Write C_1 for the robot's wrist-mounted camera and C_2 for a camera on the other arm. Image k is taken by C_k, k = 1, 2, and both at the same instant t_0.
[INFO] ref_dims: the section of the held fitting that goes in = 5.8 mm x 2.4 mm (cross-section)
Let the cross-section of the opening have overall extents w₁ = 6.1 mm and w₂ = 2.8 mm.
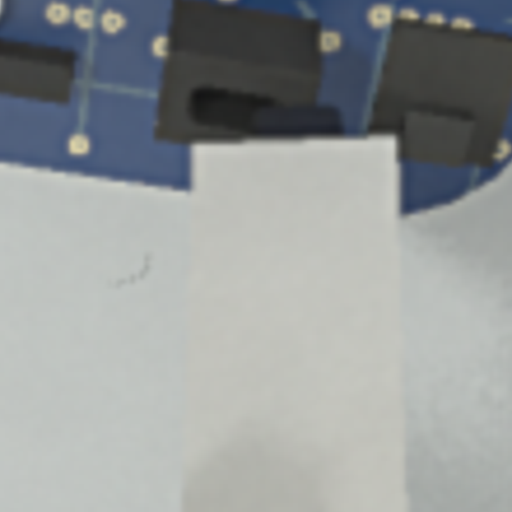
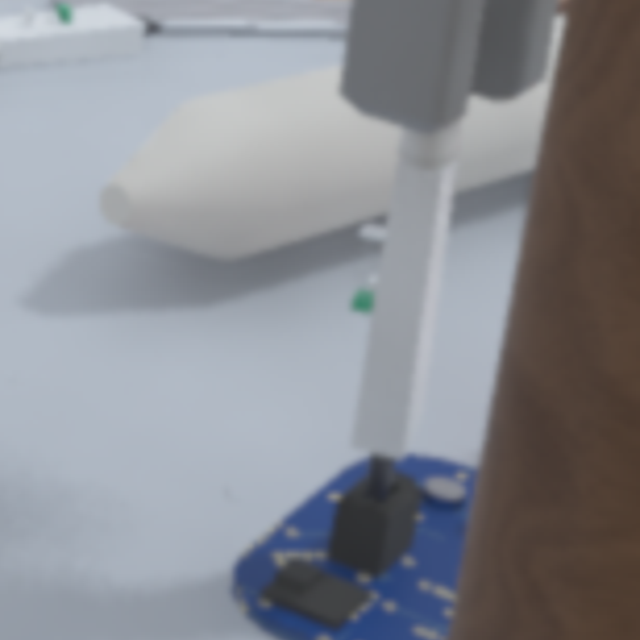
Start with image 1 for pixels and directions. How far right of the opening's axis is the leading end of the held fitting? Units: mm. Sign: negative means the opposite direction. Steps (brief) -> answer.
Tip at [296, 121], opening at [236, 111]
Gap along the axis ≈ 1.9 mm
Pushed straight in, it lands at [296, 107]
Its miss has a component of 60.4 px right
Scale that way ≈ 15.86 px/mm
Offset = 60.4 / 15.86 = 3.8 mm
Final answer: 3.8
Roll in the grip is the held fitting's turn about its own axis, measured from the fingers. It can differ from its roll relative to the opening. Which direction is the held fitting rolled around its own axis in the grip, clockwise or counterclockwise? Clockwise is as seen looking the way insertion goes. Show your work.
Across its tip, its midline runs from [250, 123] to [343, 120]
Square in the fingers, that would run from [252, 110] to [341, 132]
So it's rolled about 18° counterclockwise
Final answer: counterclockwise
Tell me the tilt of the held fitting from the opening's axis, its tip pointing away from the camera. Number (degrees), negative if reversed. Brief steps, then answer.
If it were straight, the held fitting would be seen about 29° from end-on
It's seen about 31° from end-on
Its tail end leans 31 - 29 = 2° farther from the camera, so its tip points closer to the camera
Final answer: -2
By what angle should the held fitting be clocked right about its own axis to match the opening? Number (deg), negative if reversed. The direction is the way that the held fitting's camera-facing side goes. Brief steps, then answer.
Across its tip, its midline runs from [250, 123] to [343, 120]
Matched to the opening, that would run from [251, 114] to [342, 129]
So it's rolled about 13° left
Final answer: 13
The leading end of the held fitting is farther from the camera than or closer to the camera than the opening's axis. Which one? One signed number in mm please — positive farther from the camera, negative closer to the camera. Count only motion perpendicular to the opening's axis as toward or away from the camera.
-0.4
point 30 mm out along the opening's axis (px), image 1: [219, 399]
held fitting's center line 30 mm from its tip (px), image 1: [296, 434]
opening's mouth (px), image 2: [381, 490]
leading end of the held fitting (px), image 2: [378, 489]
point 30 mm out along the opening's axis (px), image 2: [426, 247]
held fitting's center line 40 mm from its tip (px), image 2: [428, 155]
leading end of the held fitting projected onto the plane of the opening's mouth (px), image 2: [375, 504]
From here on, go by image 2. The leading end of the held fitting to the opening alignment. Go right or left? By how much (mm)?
right, 0.3 mm
